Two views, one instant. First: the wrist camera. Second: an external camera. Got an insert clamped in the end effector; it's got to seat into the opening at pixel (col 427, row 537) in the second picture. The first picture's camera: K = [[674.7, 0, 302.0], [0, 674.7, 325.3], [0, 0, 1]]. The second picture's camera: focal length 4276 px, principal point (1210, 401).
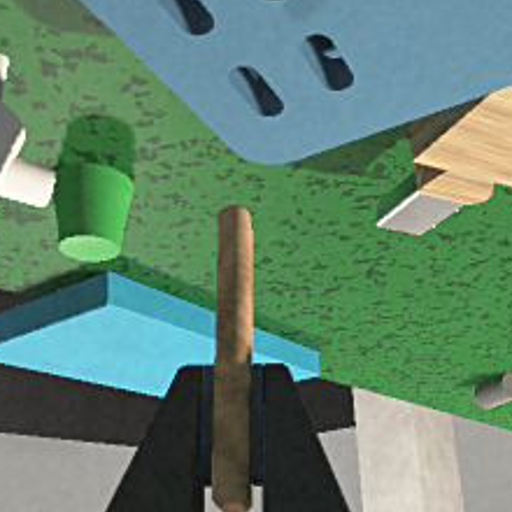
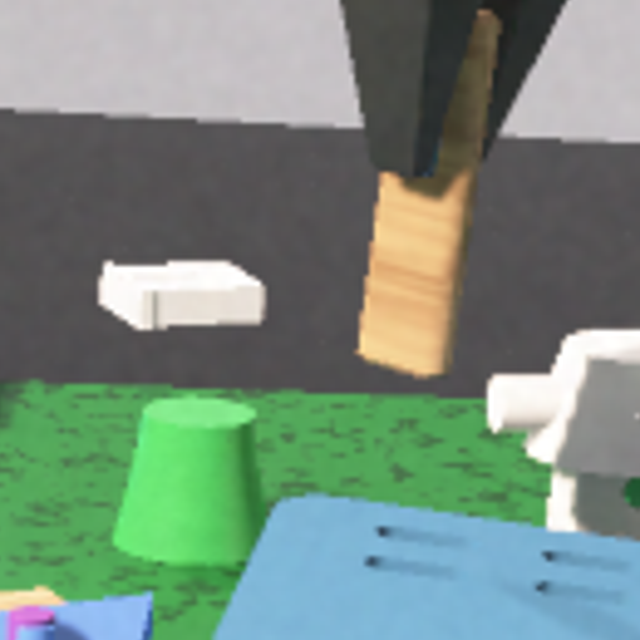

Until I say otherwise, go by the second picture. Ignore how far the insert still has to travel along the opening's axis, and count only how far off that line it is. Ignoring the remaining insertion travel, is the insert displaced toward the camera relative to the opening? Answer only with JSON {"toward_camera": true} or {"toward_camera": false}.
{"toward_camera": false}
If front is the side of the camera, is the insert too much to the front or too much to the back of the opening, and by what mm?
Too much to the back, 8 mm.
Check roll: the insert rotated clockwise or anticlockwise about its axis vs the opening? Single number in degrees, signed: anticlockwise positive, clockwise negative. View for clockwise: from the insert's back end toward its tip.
-27
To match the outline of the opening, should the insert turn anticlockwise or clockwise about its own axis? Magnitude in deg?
27° anticlockwise
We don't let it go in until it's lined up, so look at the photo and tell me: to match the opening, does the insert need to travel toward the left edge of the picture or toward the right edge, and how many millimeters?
Toward the right edge, 6 mm
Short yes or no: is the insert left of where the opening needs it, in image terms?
Yes
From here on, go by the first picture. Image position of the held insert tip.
(236, 222)
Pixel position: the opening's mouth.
(256, 92)
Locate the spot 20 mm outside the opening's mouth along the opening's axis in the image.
(257, 192)
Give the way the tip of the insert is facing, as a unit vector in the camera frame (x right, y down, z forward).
[-0.03, -0.92, 0.38]
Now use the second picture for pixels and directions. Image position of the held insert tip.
(403, 367)
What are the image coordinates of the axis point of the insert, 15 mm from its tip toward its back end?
(418, 255)
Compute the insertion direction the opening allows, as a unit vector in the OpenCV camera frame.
[-0.18, 0.95, 0.24]
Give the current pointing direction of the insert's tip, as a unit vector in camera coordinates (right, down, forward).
[-0.18, 0.95, 0.24]
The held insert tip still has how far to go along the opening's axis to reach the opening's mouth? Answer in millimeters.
20 mm
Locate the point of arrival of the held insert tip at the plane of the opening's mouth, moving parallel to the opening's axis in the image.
(383, 512)
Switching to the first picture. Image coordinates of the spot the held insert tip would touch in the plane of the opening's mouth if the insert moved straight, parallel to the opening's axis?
(237, 129)
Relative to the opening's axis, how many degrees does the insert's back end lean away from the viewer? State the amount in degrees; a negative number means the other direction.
0
